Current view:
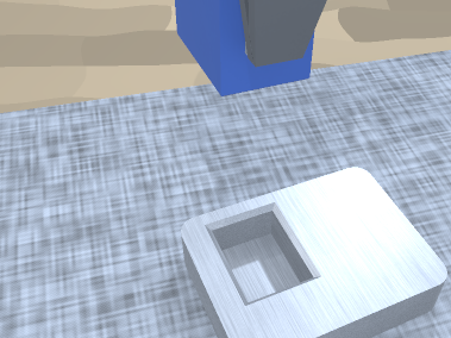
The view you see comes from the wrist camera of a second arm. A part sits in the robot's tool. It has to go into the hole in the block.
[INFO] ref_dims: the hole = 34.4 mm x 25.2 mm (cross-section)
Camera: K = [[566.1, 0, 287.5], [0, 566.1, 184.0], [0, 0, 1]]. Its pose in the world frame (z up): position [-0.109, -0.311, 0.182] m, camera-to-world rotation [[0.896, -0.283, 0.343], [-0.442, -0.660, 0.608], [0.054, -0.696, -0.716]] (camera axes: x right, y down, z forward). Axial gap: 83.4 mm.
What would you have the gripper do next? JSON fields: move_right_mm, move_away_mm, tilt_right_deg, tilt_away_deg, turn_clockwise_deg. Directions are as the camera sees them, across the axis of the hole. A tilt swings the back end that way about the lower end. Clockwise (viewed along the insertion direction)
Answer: {"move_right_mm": 6.9, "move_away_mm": 3.1, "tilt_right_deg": -1, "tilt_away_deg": -4, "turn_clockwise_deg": 0}
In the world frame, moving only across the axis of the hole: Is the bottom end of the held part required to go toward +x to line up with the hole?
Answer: yes
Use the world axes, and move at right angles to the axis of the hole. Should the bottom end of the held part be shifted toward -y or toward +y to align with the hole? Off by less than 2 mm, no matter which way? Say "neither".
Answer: neither
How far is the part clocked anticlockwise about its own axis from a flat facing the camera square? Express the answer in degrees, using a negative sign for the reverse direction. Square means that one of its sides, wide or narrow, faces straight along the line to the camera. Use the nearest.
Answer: 23
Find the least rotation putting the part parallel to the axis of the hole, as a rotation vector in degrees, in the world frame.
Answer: [3, -2, 0]
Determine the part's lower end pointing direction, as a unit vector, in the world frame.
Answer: [-0.04, -0.06, -1.00]
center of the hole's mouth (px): (261, 249)
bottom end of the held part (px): (240, 56)
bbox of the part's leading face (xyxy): [179, 23, 306, 96]
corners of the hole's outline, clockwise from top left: (211, 227), (272, 207), (314, 274), (248, 299)
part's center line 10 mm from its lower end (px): (240, 19)
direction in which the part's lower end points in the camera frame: [-0.06, 0.75, 0.66]
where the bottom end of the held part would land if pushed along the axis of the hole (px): (241, 256)
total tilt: 4°
